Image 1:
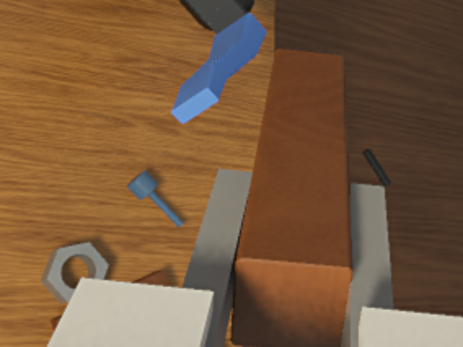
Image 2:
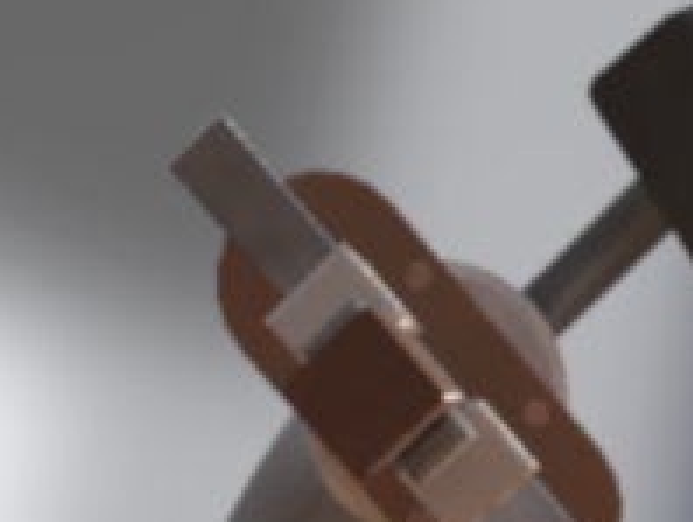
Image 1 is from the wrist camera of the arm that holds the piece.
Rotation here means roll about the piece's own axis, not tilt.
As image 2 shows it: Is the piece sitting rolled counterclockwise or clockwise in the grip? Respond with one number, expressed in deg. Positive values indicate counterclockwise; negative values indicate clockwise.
0
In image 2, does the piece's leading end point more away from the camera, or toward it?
Toward
